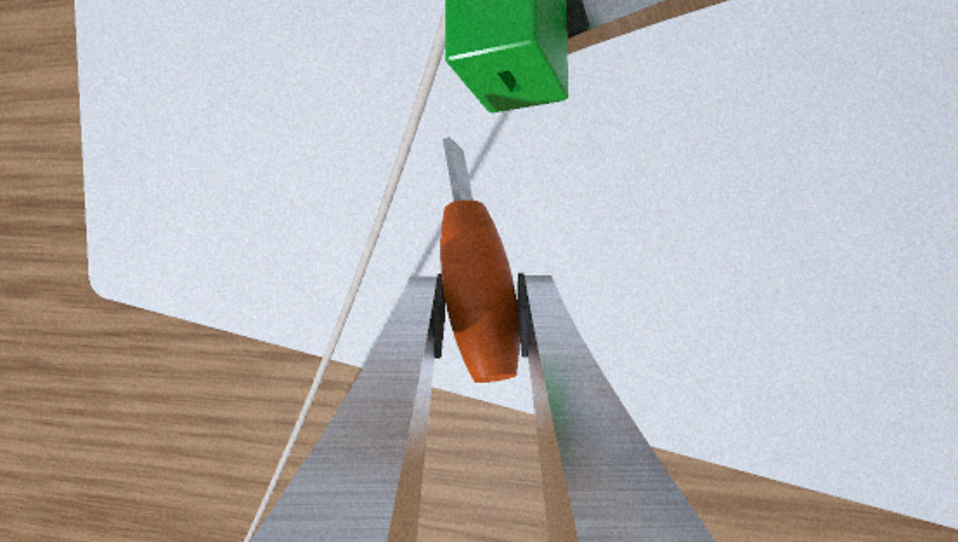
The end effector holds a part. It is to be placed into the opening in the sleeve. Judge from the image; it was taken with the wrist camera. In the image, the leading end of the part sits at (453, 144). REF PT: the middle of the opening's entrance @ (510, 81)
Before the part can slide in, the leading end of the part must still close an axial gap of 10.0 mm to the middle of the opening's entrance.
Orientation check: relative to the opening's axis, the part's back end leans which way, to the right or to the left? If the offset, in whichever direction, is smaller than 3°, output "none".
Right

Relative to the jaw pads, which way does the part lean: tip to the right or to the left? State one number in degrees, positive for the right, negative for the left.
-10

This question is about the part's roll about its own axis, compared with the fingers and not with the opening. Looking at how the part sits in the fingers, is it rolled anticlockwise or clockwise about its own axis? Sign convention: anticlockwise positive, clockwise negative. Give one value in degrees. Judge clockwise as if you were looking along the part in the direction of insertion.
21

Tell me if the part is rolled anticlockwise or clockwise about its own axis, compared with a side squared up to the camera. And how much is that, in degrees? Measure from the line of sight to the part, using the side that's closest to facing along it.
18° anticlockwise

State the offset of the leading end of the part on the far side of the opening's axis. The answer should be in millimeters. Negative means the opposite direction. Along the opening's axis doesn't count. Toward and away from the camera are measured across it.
3.2

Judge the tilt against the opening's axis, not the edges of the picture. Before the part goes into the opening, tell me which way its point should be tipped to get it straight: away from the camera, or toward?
Toward

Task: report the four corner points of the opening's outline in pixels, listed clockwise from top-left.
(496, 72), (509, 70), (523, 90), (511, 92)

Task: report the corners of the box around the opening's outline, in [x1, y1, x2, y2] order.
[496, 70, 523, 92]

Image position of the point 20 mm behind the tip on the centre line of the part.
(473, 253)

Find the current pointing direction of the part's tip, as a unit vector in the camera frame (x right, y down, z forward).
[-0.18, -0.97, 0.19]

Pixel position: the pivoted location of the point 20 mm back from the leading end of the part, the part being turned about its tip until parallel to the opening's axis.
(453, 257)

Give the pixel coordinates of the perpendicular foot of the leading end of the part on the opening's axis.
(511, 137)

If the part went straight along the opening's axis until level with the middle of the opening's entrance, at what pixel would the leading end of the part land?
(453, 90)
